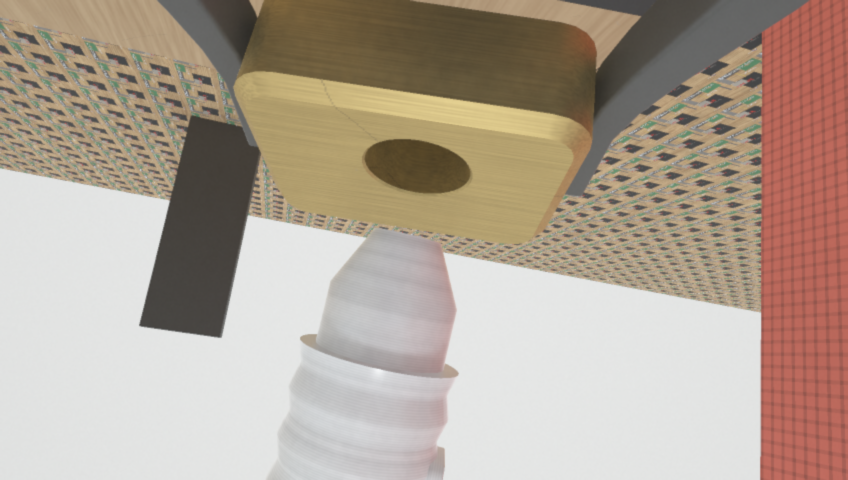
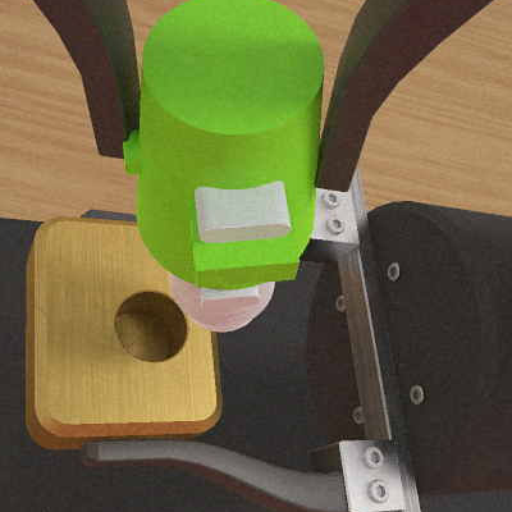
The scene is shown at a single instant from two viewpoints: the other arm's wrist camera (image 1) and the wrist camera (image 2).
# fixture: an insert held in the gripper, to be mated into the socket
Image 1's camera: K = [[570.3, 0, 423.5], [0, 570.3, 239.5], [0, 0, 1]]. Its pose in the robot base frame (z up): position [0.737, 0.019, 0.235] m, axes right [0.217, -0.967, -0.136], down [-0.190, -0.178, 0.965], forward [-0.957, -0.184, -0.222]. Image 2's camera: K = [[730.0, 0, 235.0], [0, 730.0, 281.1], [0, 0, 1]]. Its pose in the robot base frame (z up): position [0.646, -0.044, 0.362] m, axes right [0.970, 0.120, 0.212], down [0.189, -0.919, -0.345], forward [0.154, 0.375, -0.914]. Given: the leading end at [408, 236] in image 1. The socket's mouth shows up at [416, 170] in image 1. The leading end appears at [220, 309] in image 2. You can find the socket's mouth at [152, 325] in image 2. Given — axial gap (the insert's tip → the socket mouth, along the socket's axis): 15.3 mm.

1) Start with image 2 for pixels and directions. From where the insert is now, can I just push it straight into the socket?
No. Tilt the insert's back end 19.2 degrees right and 2.1 degrees down in the image, pivoting on its leading end. Shift the insert 10.5 mm left. Then push it straight in.
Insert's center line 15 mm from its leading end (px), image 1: [380, 353]
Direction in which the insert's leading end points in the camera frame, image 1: [0.23, -0.97, 0.05]
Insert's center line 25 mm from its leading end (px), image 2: [223, 254]
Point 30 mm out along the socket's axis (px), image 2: [195, 275]
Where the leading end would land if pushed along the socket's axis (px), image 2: [197, 331]
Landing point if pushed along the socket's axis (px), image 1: [426, 133]
